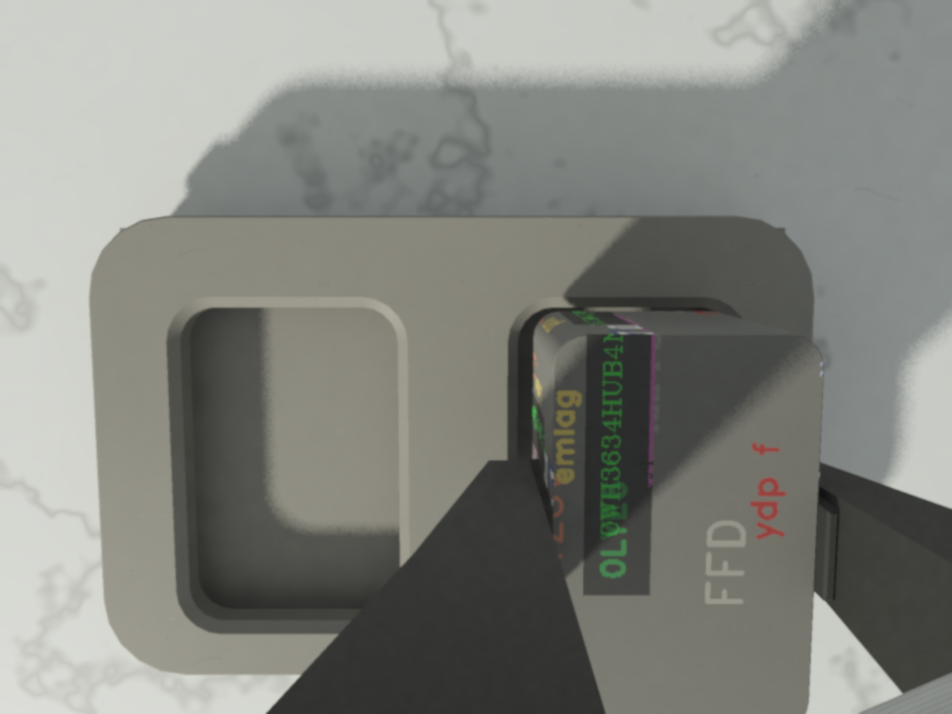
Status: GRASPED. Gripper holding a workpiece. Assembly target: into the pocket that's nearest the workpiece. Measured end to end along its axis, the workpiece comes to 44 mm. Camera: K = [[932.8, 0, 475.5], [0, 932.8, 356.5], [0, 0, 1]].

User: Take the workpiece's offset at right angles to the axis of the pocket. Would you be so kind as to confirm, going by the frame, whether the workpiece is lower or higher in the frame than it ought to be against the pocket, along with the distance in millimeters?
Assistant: Higher, 1.8 mm
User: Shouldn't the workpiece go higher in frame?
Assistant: No
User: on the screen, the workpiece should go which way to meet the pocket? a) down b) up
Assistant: a
